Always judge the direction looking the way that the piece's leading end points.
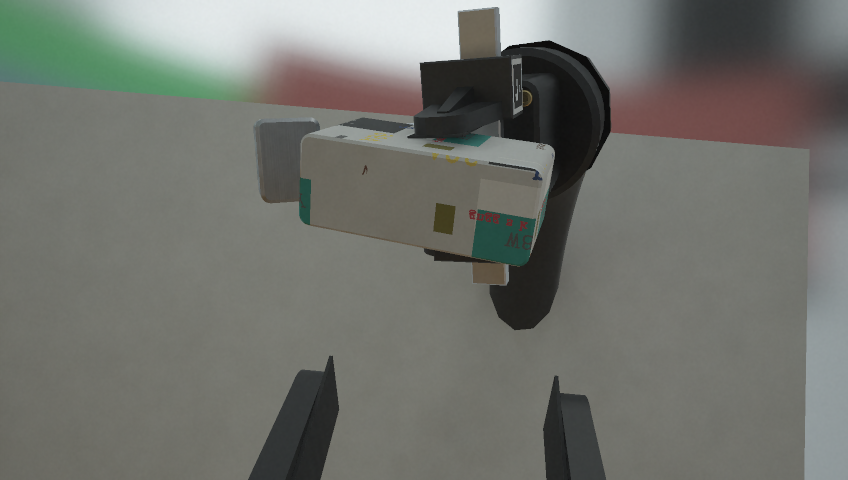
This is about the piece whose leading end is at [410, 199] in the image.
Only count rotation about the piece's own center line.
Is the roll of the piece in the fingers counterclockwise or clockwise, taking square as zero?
Counterclockwise
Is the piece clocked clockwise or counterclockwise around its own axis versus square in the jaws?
Counterclockwise
